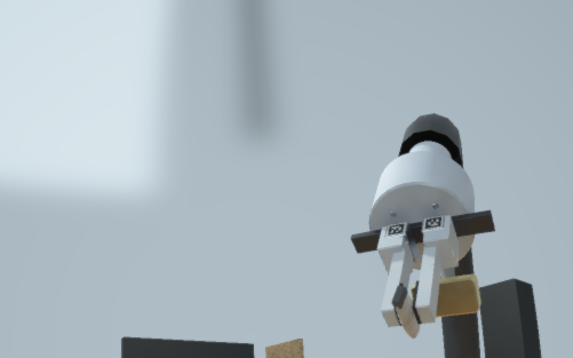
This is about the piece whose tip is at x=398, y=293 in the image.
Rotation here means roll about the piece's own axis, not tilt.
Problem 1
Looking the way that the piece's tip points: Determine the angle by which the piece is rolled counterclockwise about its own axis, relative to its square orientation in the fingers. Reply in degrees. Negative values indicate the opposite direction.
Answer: +20.0
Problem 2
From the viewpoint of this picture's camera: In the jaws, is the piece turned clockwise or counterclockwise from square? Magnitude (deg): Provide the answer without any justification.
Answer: 20.0 degrees clockwise
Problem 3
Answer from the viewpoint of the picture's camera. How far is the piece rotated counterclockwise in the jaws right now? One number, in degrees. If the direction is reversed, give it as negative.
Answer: -20.0
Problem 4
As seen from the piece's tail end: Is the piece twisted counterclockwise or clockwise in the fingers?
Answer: counterclockwise
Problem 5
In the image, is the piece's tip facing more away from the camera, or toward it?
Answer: toward
